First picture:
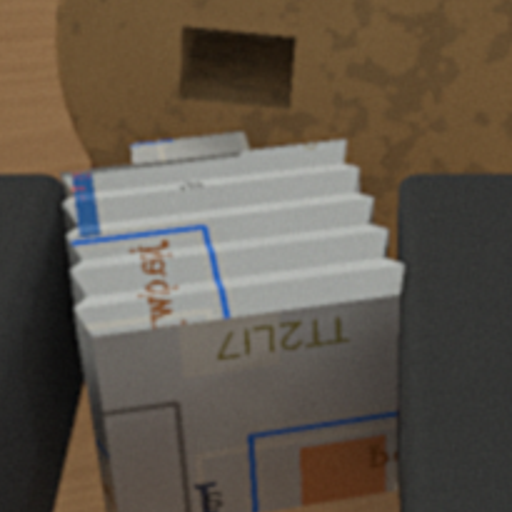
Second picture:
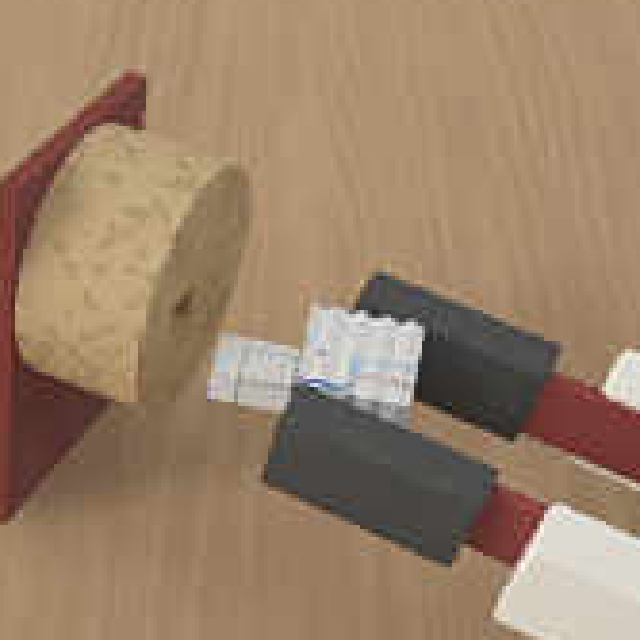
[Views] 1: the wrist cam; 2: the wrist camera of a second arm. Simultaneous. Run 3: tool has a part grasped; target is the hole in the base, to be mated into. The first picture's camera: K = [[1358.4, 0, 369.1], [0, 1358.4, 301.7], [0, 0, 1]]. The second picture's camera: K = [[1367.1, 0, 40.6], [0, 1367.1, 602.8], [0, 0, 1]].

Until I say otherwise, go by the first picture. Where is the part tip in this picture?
[190, 170]
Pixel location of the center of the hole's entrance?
[237, 68]
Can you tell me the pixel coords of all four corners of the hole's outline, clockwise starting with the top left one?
[181, 25], [296, 36], [290, 109], [179, 99]
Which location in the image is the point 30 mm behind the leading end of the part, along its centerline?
[238, 355]
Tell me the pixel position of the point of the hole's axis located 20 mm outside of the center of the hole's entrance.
[220, 166]
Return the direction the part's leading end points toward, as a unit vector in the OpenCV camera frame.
[-0.23, -0.56, 0.79]
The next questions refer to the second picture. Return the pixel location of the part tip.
[214, 365]
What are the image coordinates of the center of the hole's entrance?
[180, 313]
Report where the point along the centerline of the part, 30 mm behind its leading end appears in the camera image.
[364, 395]
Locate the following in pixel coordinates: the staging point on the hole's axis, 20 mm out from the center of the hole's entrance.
[273, 346]
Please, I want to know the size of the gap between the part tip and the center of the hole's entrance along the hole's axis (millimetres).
9.9 mm
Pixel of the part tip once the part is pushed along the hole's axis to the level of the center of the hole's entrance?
[169, 349]
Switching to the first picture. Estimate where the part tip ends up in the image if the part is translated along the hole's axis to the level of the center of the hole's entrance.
[199, 123]
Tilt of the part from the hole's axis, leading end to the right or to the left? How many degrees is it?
left, 13 deg
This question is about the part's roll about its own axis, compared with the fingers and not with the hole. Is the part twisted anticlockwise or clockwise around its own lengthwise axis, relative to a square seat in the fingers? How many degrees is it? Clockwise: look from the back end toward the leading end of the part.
0 deg
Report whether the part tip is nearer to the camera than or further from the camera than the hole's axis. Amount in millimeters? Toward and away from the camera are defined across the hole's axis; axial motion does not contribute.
further, 6.9 mm
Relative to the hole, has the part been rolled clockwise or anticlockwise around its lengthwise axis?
anticlockwise
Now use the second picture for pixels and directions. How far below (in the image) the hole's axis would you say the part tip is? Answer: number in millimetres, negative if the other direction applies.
7.3
